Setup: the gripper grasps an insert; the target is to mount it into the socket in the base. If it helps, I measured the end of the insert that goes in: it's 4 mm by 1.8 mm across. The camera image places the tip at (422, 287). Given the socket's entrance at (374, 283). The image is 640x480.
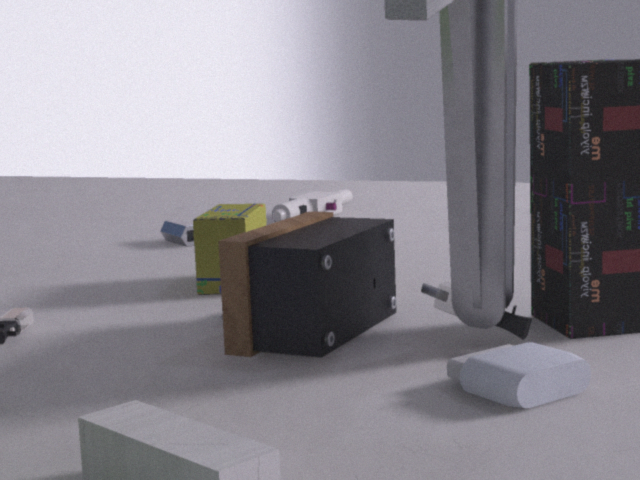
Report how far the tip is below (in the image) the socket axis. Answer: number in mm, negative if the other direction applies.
0.5

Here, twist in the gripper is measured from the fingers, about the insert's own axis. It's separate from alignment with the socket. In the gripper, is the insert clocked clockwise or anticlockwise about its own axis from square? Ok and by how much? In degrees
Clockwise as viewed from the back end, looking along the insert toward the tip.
Hard to tell from this view: probably between 30° clockwise and 14° anticlockwise. I'd look again from closer, or from another side.

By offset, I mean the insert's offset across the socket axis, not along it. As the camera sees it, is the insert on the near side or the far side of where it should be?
the near side

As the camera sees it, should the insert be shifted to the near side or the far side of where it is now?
the far side

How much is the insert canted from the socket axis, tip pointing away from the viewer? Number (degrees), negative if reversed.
2

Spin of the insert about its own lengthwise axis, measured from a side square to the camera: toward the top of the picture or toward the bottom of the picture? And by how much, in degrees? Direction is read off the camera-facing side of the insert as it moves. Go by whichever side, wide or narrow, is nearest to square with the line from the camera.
Can't tell exactly from this view: probably between 14° up and 29° down. I'd look again from closer, or from another side.

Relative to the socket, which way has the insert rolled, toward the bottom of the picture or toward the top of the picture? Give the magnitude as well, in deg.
Hard to tell from this view: probably between 29° up and 15° down. I'd look again from closer, or from another side.

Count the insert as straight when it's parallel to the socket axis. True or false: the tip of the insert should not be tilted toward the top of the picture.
True
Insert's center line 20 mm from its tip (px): (470, 306)
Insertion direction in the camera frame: [-0.90, -0.04, 0.44]
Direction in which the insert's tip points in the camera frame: [-0.83, -0.32, 0.46]

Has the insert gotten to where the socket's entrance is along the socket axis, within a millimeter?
No
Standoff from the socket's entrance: 22.8 mm
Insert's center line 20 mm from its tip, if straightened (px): (474, 290)
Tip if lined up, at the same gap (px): (430, 286)
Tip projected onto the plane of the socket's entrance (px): (366, 283)
